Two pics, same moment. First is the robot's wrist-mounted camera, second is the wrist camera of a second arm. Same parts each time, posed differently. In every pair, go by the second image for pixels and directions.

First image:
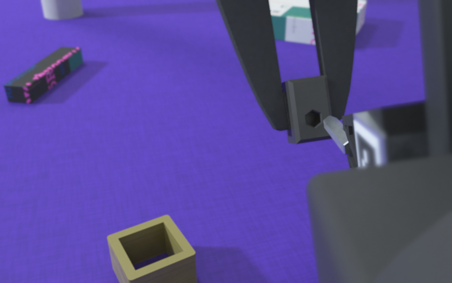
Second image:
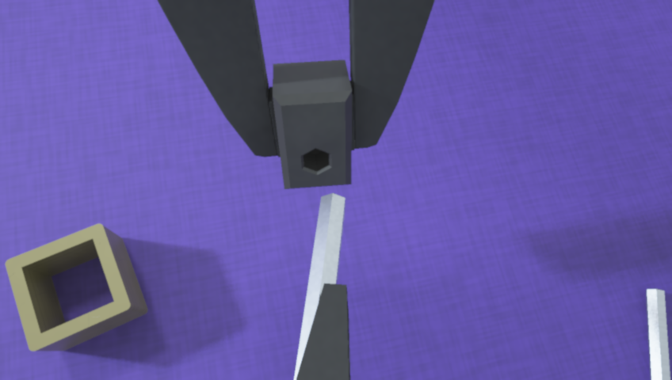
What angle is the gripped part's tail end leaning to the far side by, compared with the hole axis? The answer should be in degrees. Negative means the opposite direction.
9
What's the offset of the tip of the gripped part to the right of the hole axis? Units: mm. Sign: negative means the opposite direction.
3.0
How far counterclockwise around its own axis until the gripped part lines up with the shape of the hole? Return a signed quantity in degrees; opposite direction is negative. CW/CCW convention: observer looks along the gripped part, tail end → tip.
-2
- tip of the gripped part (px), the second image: (333, 200)
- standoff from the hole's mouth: 11.3 mm

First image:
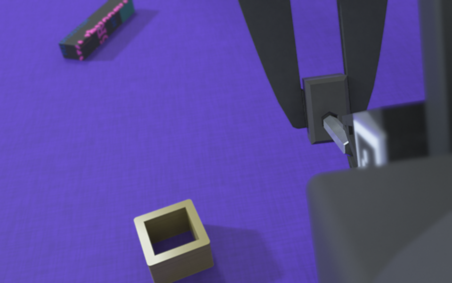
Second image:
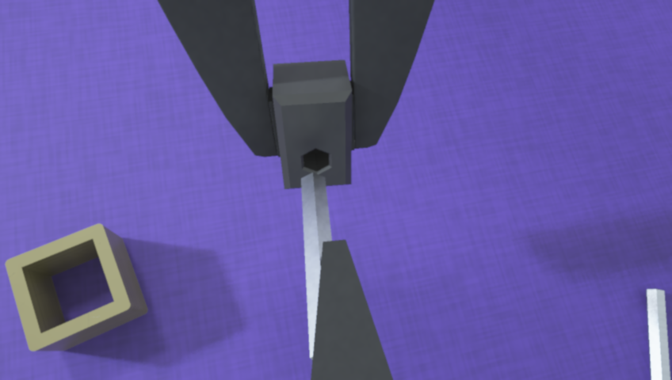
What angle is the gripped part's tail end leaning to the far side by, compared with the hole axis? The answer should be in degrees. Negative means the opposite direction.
0
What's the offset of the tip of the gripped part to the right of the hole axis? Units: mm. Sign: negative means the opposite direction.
-1.2
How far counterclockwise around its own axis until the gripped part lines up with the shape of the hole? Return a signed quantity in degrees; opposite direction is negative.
2
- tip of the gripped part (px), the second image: (313, 181)
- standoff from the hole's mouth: 8.2 mm

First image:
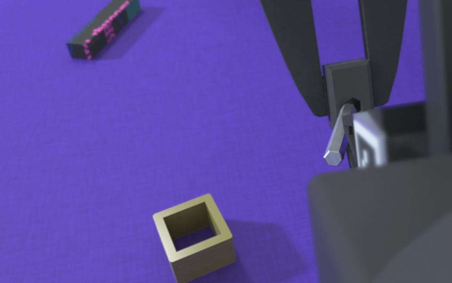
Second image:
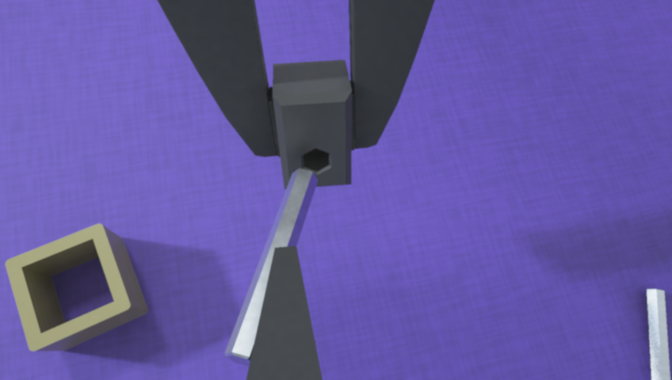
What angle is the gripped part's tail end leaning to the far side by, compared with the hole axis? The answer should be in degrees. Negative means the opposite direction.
10
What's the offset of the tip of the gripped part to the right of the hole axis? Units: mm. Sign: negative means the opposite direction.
-2.8
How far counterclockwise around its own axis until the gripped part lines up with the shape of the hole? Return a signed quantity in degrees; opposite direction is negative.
-20
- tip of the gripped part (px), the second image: (305, 175)
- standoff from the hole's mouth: 5.0 mm

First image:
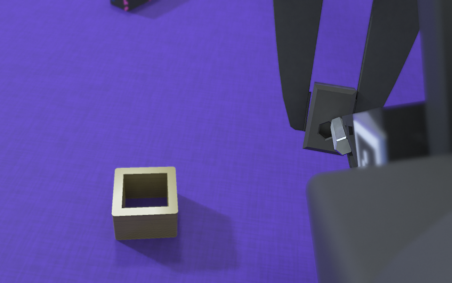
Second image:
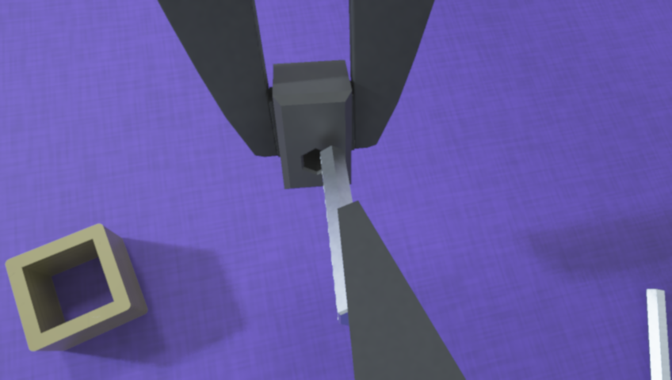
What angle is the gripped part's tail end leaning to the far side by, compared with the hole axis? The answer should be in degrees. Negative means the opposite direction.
0
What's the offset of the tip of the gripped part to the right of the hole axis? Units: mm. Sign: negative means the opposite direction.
3.8
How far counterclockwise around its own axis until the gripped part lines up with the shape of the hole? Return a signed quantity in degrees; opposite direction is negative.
-1
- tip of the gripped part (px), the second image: (332, 155)
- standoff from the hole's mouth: 2.6 mm

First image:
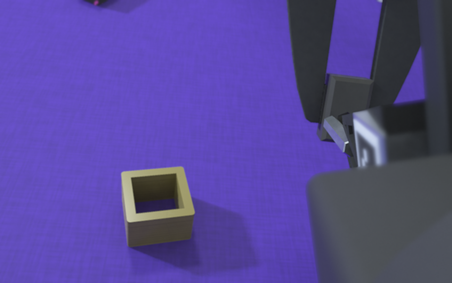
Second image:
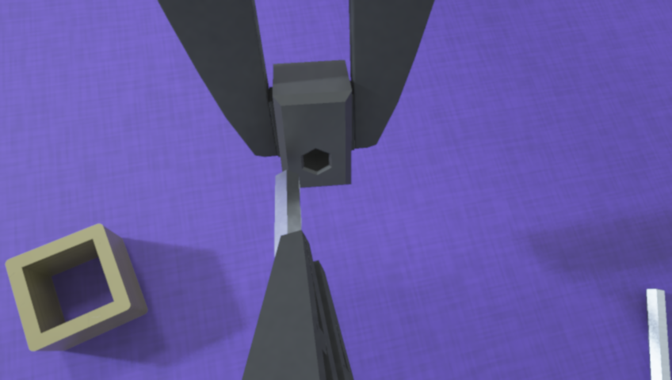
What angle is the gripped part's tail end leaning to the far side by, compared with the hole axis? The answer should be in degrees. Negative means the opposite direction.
0
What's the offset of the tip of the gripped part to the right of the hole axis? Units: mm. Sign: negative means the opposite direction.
-7.0
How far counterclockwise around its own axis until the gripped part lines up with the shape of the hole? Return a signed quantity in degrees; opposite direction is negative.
0
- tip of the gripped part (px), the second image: (287, 178)
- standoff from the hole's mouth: 4.9 mm

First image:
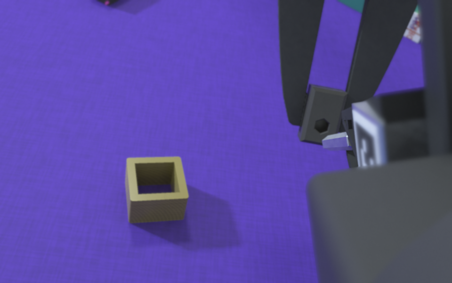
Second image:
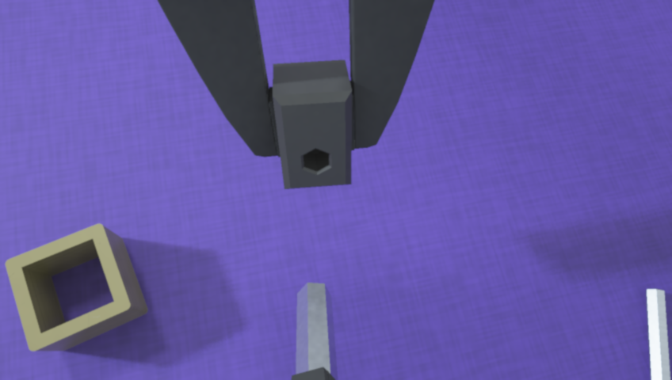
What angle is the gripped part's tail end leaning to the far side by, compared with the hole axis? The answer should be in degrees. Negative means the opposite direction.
-15
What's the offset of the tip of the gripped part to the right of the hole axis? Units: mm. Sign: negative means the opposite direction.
-2.6
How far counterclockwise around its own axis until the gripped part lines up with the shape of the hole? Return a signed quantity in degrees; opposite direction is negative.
-20
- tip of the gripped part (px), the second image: (314, 293)
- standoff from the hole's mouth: 37.2 mm
